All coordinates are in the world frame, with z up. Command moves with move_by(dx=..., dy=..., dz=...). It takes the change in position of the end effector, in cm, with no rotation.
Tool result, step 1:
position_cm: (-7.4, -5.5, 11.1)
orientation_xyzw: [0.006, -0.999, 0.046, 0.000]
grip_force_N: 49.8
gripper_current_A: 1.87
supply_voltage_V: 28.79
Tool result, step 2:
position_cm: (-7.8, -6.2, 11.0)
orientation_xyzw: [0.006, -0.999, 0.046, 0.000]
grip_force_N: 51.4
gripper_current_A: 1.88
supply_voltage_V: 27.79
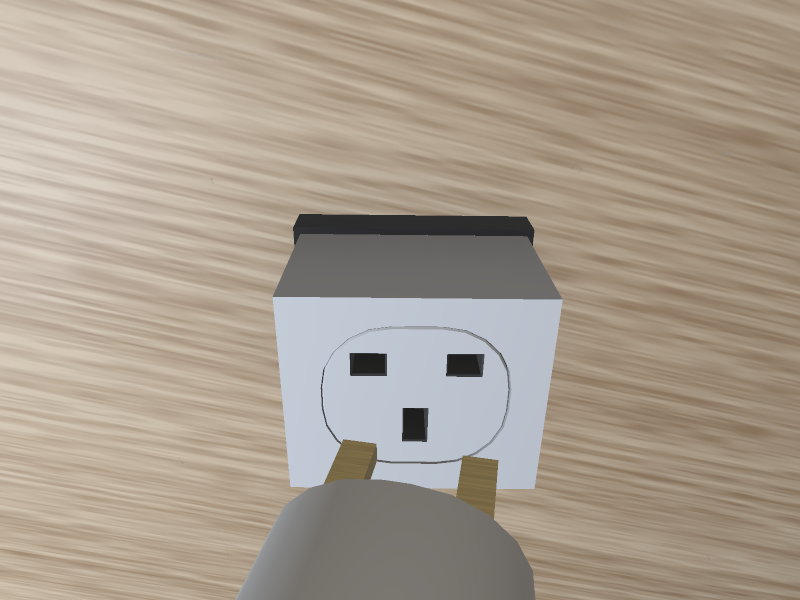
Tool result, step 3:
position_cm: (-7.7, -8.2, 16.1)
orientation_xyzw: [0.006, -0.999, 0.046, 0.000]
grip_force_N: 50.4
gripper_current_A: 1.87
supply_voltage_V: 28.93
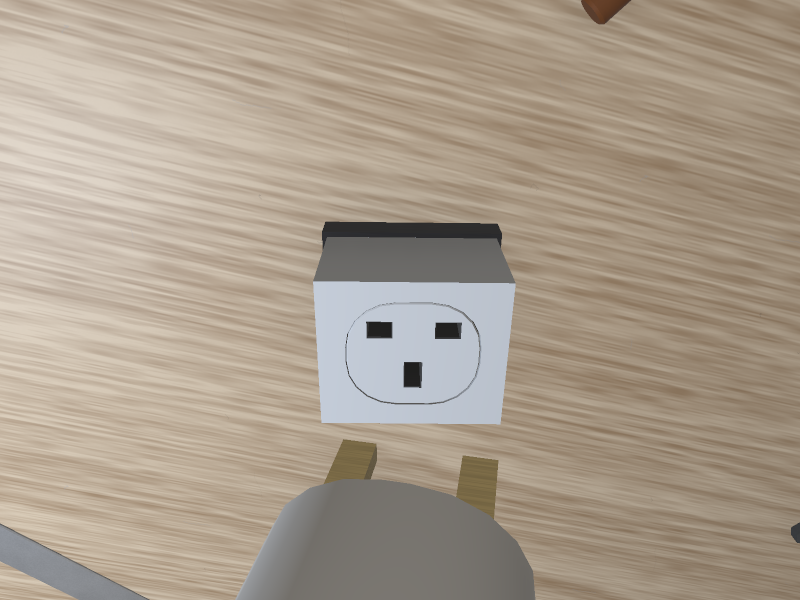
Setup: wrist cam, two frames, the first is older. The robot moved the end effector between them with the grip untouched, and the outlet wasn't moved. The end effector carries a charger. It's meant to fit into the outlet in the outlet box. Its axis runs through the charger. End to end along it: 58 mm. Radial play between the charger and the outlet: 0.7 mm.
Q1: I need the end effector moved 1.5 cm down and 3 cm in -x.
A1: move_by(dx=-3.0, dy=0.0, dz=-1.5)

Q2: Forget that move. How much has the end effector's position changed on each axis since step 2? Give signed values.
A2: (0.1, -2.0, 5.1)
